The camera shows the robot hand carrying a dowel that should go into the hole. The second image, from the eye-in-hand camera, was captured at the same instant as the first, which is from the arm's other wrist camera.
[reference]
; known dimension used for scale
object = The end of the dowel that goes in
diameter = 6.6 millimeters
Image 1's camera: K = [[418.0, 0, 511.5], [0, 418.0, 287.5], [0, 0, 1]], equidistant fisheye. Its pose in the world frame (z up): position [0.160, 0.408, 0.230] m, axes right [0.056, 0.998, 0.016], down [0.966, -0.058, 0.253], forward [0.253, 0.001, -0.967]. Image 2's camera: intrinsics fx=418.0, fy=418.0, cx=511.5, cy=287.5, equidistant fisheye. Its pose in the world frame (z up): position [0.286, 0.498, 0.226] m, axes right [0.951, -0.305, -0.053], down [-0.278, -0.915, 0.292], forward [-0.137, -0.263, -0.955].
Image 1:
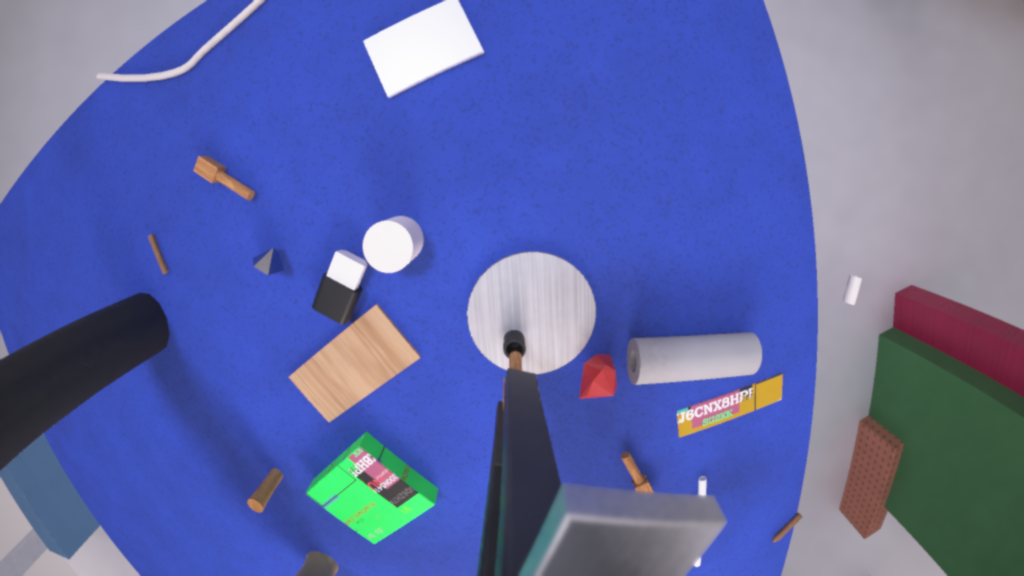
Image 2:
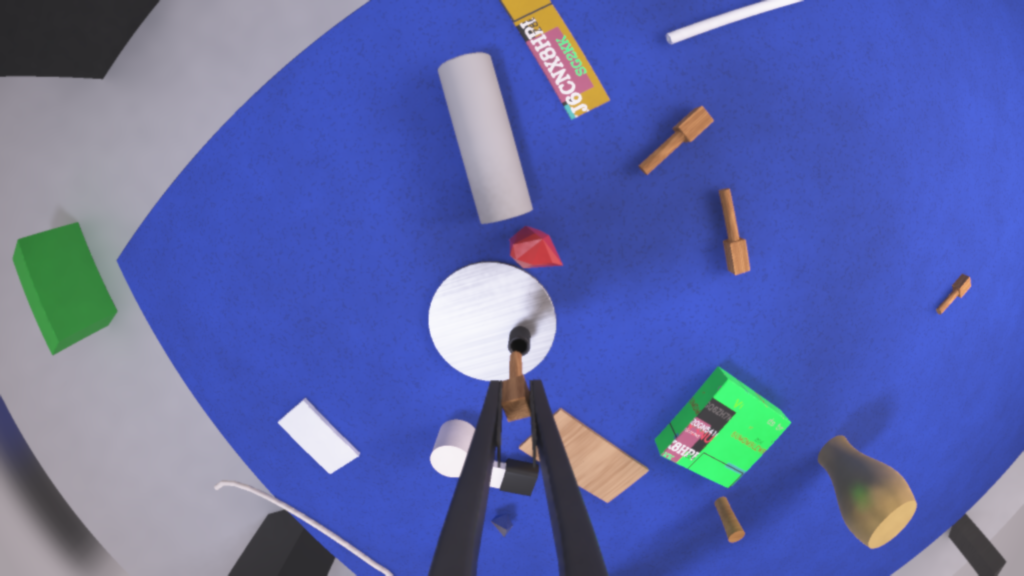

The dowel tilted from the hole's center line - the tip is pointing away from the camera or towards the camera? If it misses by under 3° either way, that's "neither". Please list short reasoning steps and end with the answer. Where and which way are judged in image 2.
Tip at (515, 357)
30 mm back along its center line: (516, 386)
If it were straight, that would be at (512, 386)
The difference has a component of 0.1 px away from the camera
At about 1.88 px/mm, that's 0.1 / 1.88 = 0.1 mm
Its tail end leans asin(0.1 / 30) = 0° that way
Answer: neither
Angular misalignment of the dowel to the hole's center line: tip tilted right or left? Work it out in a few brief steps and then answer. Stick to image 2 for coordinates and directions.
Tip at (515, 357)
30 mm back along its center line: (516, 386)
If it were straight, that would be at (512, 386)
The difference has a component of 3.3 px right
At about 2.2 px/mm, that's 3.3 / 2.2 = 1.5 mm
Its tail end leans asin(1.5 / 30) = 3° that way, so its tip points left
Answer: Left
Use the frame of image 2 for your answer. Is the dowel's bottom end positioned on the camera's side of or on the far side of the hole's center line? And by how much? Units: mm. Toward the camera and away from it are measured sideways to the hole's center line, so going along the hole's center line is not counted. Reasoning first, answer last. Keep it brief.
Image 2: tip at (515, 357), hole at (518, 346)
Image 1: tip at (515, 357), hole at (514, 349)
Let g be the gap along the axis, d the offset away from image 2's camera, and s the offset to the right in image 2
s ≈ -1.2 mm
In image 2 it looks 5.6 mm out along the axis: 0.42 g + 0.91 d + 0.01 s = 5.6
In image 1 it looks 3.8 mm out along the axis: 0.39 g - 0.35 d + 0.85 s = 3.8
Solving: g = 12.7 mm, d = 0.3 mm
Answer: Far side, 0.3 mm
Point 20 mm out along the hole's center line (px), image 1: (515, 365)
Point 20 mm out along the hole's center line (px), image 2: (517, 363)
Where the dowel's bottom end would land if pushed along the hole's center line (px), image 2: (516, 347)
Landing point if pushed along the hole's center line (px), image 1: (514, 347)
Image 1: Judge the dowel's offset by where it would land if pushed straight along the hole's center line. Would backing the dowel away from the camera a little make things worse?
No
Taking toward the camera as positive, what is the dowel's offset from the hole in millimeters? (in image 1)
1.2 mm
